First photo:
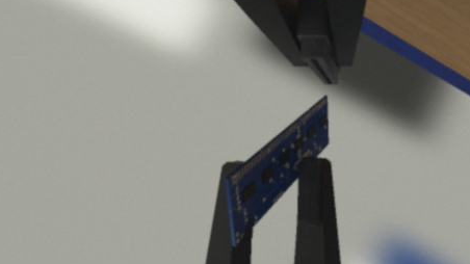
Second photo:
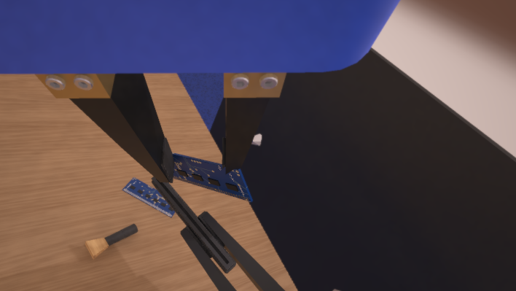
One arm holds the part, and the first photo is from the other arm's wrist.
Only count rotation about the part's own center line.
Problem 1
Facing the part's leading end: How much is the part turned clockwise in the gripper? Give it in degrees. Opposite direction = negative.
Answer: -31.0
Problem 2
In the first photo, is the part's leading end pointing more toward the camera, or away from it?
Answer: Toward
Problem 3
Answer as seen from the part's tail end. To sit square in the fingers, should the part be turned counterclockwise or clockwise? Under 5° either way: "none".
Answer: Counterclockwise
